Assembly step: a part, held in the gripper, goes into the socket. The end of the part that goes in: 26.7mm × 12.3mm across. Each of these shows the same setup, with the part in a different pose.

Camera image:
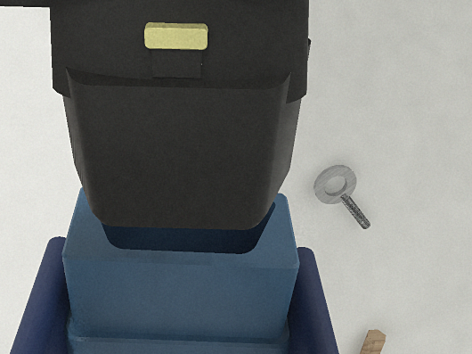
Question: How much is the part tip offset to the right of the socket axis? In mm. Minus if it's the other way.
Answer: 0

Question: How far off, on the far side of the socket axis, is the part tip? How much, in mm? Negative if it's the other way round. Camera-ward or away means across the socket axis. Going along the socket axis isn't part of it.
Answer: -7
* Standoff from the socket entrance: 9 mm

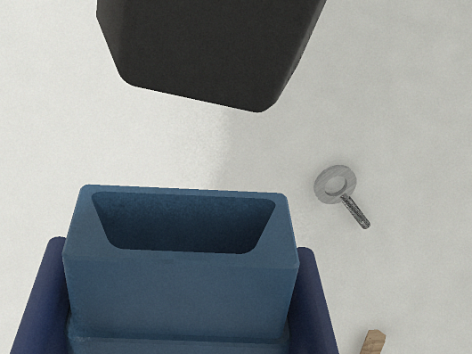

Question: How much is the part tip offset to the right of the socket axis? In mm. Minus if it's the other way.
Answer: 1

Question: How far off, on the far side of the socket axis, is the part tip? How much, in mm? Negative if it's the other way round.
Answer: 7
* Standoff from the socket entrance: 19 mm

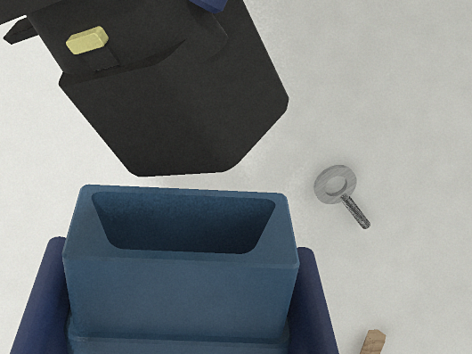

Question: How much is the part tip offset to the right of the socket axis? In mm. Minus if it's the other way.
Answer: 1

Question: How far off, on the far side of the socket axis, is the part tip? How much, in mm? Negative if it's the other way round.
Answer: 8
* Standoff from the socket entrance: 8 mm

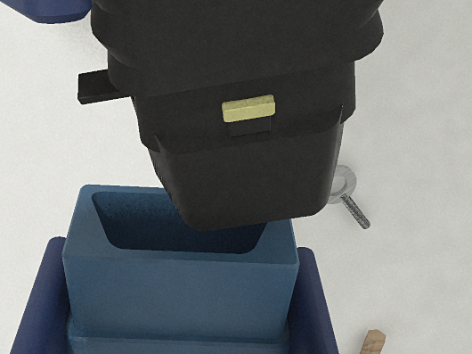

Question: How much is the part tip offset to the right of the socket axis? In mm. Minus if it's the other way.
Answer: 9

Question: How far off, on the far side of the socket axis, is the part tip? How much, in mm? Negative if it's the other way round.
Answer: 4
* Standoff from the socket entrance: 3 mm

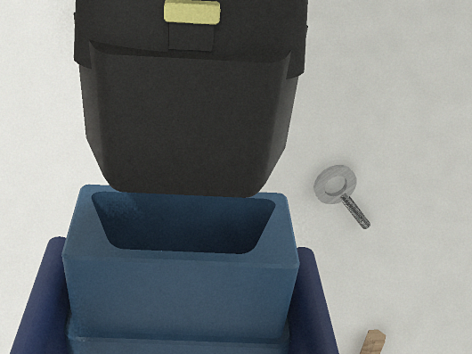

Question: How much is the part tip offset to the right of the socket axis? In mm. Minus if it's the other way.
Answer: 0

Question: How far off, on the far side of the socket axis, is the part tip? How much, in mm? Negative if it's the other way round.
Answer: 0
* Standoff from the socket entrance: 9 mm

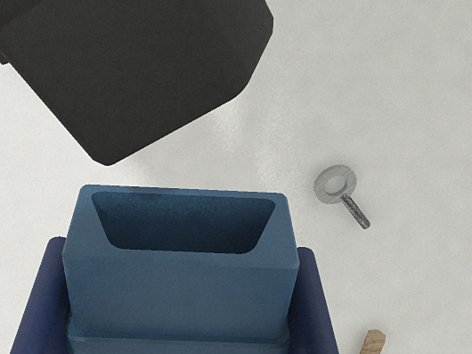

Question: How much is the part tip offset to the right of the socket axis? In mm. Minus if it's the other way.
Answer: -2

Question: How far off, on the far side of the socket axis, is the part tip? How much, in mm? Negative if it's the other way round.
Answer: -3
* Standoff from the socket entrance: 18 mm
